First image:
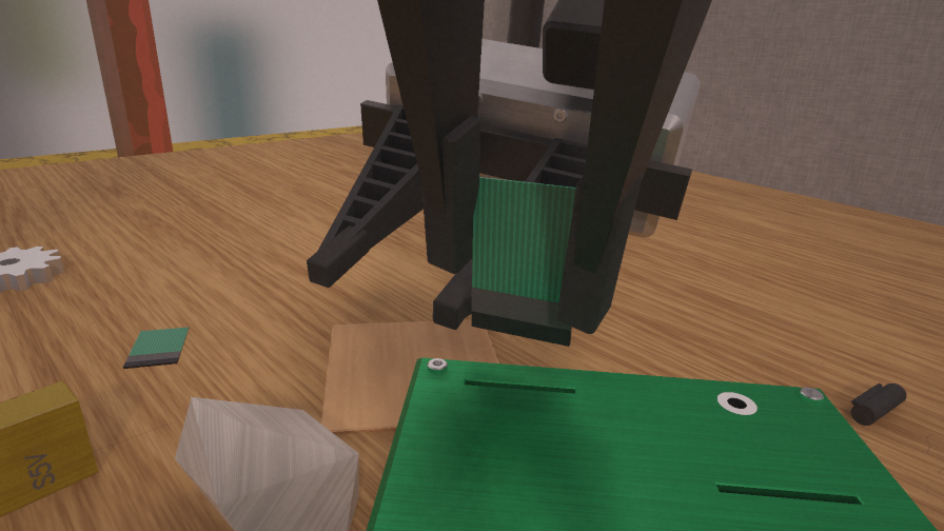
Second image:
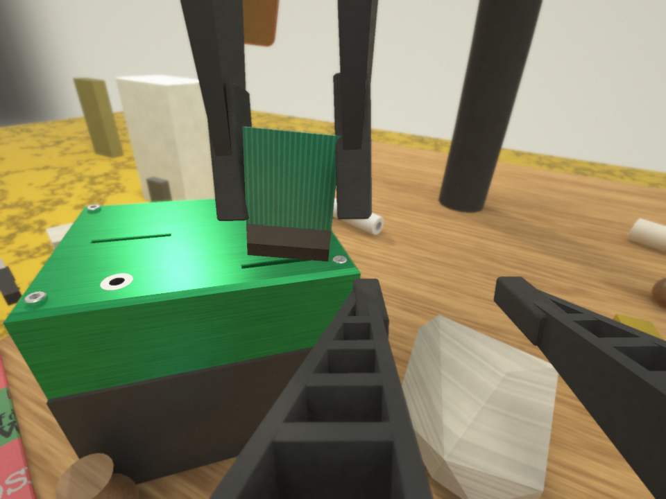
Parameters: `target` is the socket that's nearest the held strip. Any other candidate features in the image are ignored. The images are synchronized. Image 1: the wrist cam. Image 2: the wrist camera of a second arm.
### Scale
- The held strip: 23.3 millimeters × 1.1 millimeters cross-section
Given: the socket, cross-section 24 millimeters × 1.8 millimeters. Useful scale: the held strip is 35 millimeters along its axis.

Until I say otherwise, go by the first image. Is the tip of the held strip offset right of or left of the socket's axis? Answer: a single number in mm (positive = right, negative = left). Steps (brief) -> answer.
Tip at [519, 335], socket at [520, 386]
Gap along the axis ≈ 7.4 mm
Pushed straight in, it lands at [516, 362]
Its miss has a component of 5.4 px left
Scale that way ≈ 4.46 px/mm
Offset = 5.4 / 4.46 = 1.2 mm
=> -1.2

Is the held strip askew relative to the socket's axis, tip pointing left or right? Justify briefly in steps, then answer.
Tip at [519, 335]
30 mm back along its center line: [526, 208]
If it were straight, that would be at [531, 208]
The difference has a component of 5.0 px left
At about 4.86 px/mm, that's 5.0 / 4.86 = 1.0 mm
Its top leans asin(1.0 / 30) = 2° that way, so its tip points right
=> Right

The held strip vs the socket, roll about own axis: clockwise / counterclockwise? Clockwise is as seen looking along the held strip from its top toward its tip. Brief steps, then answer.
Across its tip, its midline runs from [472, 325] to [569, 345]
Matched to the socket, that would run from [468, 332] to [571, 337]
So it's rolled about 18° clockwise
=> Clockwise

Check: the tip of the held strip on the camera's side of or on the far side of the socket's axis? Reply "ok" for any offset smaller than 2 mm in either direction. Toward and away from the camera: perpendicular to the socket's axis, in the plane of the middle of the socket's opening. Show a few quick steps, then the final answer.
The first image: tip at [519, 335], socket at [520, 386]
The second image: tip at [288, 257], socket at [280, 262]
Let g be the gap along the axis, d the offset away from the first image's camera, and s the offset to the right in the first image
s ≈ -1.2 mm
In the first image it looks 11.3 mm out along the axis: 0.83 g + 0.56 d = 11.3
In the second image it looks 1.3 mm out along the axis: 0.84 g - 0.54 d - 0.06 s = 1.3
Solving: g = 7.4 mm, d = 9.2 mm
=> Far side

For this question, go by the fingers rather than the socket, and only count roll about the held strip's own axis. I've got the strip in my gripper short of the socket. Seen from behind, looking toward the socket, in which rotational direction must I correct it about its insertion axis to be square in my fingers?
Clockwise

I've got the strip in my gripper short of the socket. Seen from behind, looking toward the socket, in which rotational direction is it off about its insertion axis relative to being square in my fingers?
Counter-clockwise

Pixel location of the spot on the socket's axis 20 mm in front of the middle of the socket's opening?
[528, 303]

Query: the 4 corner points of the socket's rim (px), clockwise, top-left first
[465, 379], [575, 388], [575, 392], [465, 384]

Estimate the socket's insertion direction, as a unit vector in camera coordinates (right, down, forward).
[-0.05, 0.91, 0.40]

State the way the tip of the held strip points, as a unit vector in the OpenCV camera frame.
[-0.01, 0.92, 0.40]

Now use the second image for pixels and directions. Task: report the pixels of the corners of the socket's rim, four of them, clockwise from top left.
[242, 265], [315, 256], [317, 259], [242, 268]

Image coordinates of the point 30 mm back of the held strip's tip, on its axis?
[291, 153]

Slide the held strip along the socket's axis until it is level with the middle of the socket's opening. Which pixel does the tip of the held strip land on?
[288, 278]
